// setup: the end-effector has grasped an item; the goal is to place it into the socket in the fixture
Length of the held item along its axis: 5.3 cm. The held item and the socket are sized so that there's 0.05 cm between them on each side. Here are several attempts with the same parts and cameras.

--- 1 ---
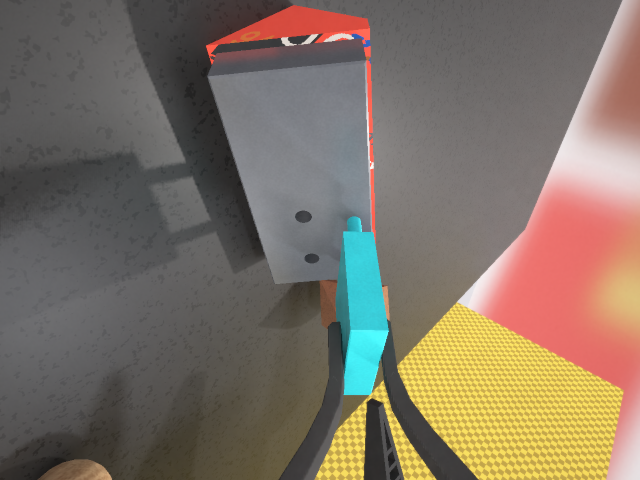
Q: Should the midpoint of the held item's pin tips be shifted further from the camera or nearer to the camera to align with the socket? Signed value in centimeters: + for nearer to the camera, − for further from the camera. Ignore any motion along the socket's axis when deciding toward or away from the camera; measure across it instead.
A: 0.3

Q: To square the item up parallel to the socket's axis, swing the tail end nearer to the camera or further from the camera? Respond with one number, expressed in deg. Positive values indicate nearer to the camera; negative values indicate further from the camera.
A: -3

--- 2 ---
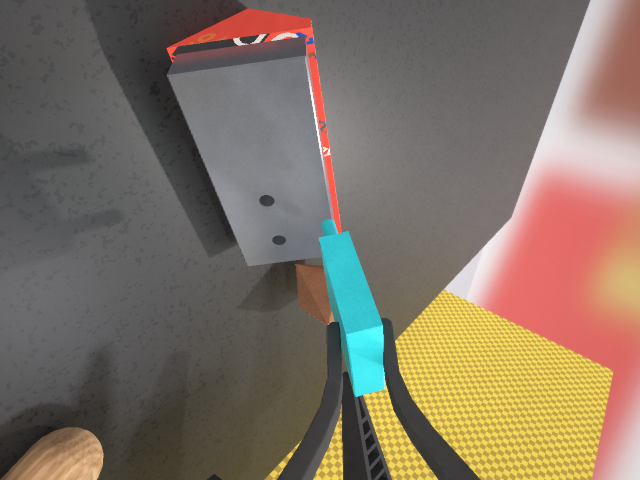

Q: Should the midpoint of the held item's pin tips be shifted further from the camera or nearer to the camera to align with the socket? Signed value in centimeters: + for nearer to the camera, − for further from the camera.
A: -0.4

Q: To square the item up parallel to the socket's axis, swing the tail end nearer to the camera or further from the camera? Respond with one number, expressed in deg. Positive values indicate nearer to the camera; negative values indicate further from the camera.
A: -4
